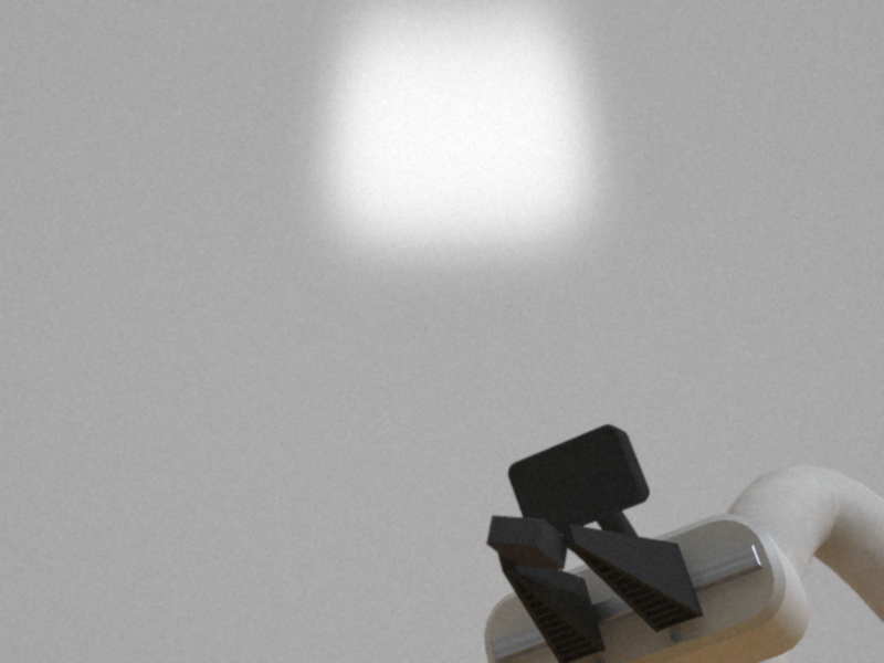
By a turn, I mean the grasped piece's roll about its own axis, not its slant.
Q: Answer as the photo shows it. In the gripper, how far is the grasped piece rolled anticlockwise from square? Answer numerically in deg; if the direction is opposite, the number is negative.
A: -25
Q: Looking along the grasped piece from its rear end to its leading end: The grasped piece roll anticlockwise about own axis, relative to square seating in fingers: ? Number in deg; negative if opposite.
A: 25
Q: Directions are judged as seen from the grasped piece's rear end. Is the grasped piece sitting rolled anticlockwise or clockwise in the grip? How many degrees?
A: anticlockwise, 25 deg
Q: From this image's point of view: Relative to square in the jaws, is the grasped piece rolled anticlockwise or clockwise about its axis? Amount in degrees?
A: clockwise, 25 deg
